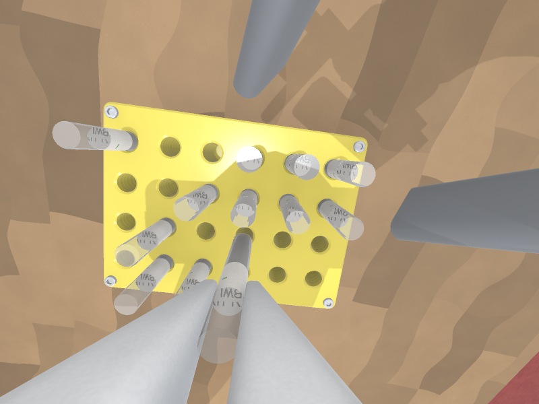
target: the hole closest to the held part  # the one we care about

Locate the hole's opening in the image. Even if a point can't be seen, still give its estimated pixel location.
(244, 236)
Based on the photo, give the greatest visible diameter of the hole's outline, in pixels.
18
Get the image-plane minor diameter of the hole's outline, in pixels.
17
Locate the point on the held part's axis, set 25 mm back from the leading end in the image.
(238, 261)
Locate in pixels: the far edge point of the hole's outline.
(242, 244)
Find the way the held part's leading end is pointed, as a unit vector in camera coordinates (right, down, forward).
[-0.03, -0.19, 0.98]
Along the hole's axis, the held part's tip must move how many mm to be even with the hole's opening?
11 mm
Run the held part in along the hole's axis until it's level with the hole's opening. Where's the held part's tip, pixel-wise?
(244, 234)
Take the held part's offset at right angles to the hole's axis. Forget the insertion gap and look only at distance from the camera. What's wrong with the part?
Too close to the camera.
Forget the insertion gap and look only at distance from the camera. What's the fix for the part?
Move it away from the camera.
